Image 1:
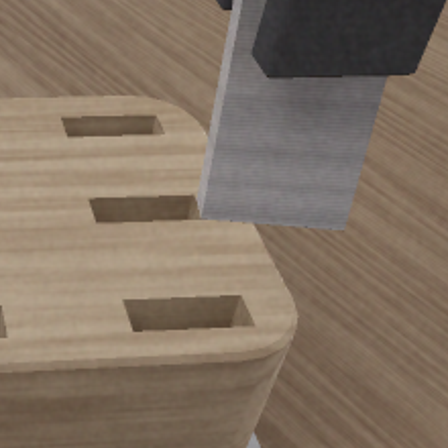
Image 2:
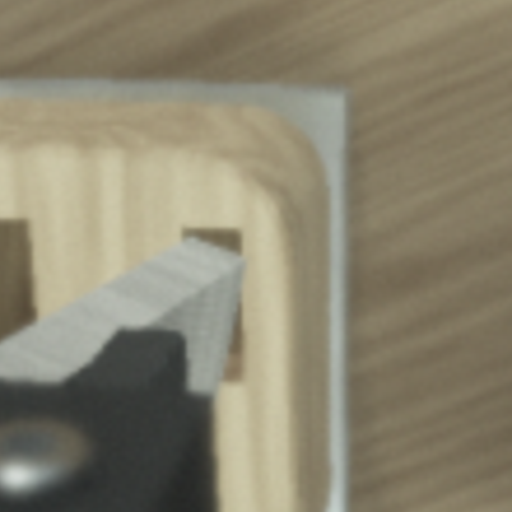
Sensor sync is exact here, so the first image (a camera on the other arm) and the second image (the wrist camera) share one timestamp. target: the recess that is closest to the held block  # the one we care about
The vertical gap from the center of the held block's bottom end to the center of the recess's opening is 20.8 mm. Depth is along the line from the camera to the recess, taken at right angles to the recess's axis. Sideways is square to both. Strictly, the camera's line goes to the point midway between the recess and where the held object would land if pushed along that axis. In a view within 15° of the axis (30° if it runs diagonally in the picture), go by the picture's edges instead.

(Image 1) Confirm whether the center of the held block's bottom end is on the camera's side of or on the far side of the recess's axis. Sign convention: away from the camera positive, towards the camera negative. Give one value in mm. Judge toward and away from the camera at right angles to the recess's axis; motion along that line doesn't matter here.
-1
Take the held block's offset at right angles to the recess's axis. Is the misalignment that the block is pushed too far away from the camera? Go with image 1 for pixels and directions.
No
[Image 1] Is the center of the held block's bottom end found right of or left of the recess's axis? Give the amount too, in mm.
6 mm right
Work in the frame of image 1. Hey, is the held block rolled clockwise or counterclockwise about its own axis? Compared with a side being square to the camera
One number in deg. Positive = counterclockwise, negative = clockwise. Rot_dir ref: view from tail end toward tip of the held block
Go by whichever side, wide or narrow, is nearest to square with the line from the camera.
14
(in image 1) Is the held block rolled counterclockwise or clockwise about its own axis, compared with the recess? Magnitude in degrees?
14 degrees clockwise
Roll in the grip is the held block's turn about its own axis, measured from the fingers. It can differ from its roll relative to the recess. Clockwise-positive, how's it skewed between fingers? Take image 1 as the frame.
+14°
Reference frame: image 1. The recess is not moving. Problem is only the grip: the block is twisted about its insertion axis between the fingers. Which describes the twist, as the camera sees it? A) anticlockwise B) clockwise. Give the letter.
B
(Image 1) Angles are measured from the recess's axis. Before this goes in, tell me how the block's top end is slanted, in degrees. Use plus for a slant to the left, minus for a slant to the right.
+5°
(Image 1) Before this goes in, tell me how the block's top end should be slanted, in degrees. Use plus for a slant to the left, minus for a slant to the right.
-5°
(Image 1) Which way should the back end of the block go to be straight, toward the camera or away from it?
Toward the camera, by 12°.
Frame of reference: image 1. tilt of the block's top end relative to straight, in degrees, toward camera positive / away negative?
-12°
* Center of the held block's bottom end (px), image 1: (268, 214)
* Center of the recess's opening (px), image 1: (188, 312)
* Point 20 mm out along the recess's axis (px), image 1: (221, 203)
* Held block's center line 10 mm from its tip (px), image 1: (285, 141)
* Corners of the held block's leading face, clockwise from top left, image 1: (196, 199), (333, 210), (344, 231), (200, 219)
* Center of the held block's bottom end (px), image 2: (201, 333)
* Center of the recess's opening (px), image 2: (213, 306)
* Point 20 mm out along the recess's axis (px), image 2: (168, 375)
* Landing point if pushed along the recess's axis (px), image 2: (244, 266)
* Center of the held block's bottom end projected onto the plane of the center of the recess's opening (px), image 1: (228, 329)
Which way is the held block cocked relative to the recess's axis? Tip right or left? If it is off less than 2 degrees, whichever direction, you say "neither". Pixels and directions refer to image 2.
Right
